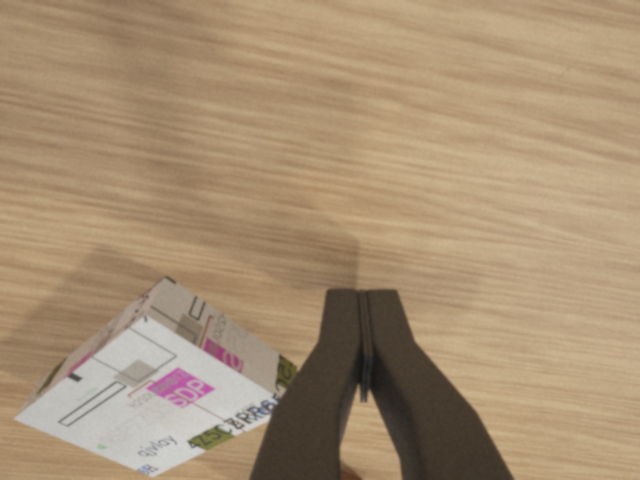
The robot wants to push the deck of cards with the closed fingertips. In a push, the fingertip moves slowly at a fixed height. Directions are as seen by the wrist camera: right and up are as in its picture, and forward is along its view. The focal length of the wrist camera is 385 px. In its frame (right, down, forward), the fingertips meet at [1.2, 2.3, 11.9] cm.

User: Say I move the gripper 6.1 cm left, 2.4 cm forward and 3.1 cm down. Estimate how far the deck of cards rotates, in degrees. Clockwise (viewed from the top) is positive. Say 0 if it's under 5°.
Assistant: 0
